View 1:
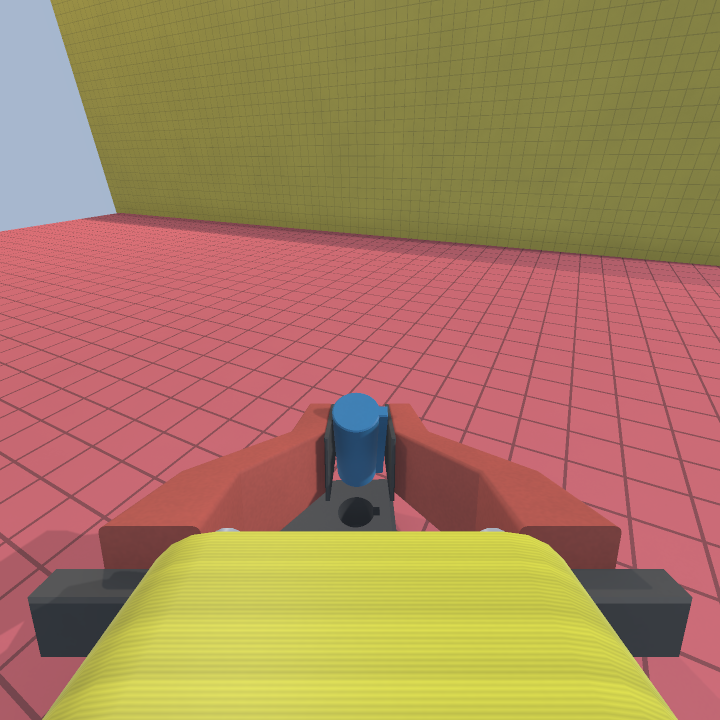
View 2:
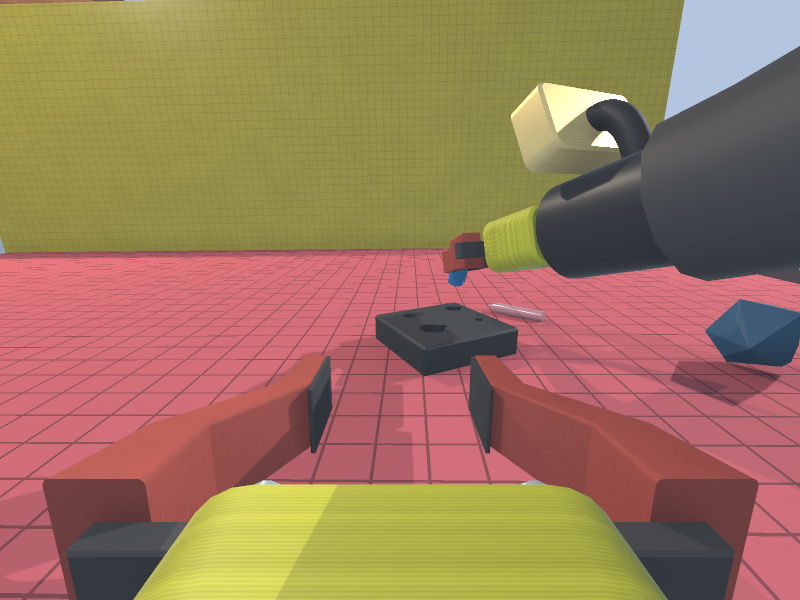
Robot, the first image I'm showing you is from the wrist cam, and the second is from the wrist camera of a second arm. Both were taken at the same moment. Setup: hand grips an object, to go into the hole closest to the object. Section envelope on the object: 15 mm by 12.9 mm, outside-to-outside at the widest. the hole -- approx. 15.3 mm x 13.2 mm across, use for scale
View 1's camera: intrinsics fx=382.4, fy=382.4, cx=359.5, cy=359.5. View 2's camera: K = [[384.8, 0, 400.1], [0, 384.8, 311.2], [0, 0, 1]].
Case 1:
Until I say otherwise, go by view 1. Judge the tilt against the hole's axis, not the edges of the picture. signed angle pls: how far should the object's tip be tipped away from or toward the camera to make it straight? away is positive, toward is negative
-18°

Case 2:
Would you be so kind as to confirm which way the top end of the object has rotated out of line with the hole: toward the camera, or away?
Toward

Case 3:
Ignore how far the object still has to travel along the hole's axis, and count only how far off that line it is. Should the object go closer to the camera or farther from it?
Farther

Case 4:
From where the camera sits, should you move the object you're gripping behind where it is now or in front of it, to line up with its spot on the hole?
Behind

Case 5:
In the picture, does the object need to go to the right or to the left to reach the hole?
It needs to go to the left.

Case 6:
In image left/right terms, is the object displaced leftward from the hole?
No

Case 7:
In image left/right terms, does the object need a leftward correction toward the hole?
Yes
